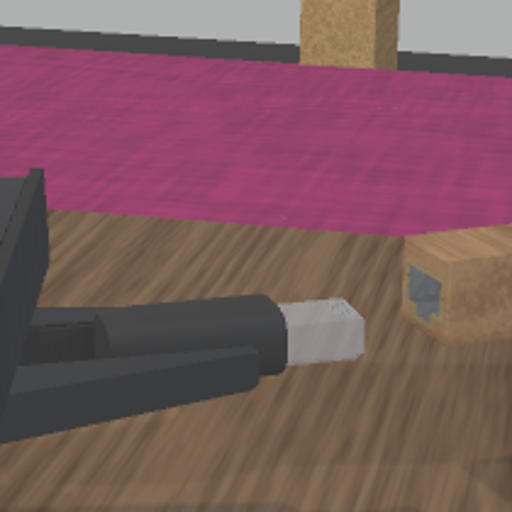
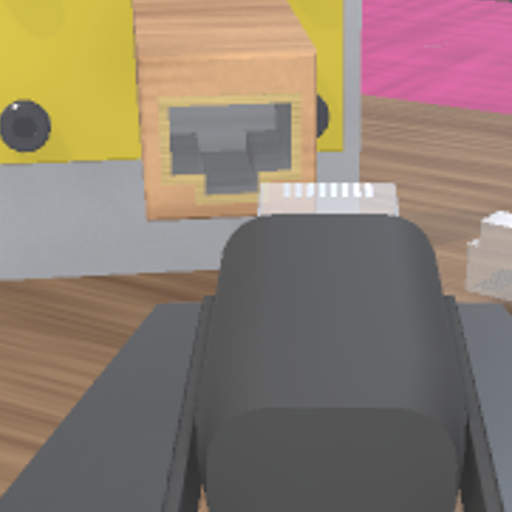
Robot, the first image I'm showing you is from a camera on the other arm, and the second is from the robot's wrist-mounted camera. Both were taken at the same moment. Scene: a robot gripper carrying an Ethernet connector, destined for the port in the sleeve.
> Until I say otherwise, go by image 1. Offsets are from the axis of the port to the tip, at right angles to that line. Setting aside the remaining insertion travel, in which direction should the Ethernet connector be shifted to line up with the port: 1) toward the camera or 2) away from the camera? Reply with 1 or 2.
2
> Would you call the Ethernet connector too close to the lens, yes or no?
Yes
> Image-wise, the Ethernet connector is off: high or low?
Low
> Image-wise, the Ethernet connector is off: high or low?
Low
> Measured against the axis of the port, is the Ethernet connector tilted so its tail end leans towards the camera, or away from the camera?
away
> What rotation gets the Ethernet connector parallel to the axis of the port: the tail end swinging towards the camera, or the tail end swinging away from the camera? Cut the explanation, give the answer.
towards
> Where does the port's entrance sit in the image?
(424, 290)
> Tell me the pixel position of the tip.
(353, 325)
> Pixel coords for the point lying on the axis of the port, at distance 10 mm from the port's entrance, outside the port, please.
(377, 297)
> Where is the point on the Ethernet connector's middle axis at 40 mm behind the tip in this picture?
(137, 346)
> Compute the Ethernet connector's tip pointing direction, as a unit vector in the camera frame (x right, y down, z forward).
[0.95, -0.08, 0.30]
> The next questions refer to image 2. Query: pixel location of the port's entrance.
(230, 139)
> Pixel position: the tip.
(327, 217)
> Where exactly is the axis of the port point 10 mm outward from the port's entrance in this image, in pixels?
(239, 169)
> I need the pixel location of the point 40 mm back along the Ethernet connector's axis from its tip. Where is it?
(330, 436)
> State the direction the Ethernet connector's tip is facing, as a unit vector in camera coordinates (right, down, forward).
[0.00, -0.43, 0.90]
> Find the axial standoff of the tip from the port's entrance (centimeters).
1.9 cm
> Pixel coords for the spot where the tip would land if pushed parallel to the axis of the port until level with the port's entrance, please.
(301, 156)
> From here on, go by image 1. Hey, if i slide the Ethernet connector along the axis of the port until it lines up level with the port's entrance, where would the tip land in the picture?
(442, 312)
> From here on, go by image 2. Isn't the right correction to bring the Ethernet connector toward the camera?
Yes
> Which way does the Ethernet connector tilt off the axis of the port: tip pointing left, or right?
right
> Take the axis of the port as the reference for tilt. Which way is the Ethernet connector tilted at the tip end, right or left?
Right
